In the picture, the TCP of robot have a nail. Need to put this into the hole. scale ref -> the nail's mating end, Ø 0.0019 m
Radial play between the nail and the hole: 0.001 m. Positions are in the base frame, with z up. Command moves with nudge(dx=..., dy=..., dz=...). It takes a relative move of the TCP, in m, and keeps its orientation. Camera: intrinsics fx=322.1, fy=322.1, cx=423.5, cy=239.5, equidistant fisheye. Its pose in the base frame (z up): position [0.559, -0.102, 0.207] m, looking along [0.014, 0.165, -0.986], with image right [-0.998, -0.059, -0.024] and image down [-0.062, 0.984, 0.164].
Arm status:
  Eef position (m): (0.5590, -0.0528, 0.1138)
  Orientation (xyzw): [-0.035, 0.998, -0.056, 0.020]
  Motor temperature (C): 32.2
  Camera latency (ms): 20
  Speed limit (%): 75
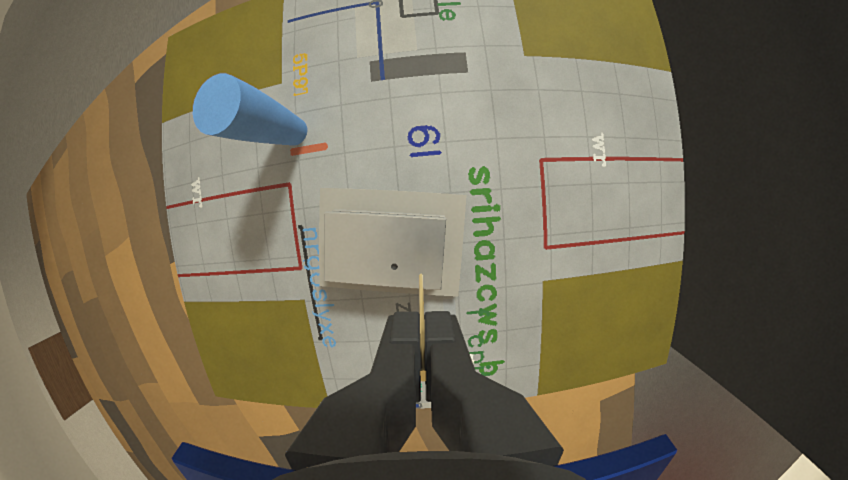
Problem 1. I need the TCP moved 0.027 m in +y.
nudge(dx=0.0000, dy=0.0270, dz=0.0000)
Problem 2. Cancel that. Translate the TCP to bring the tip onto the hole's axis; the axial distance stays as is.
nudge(dx=0.0149, dy=-0.0001, dz=0.0000)
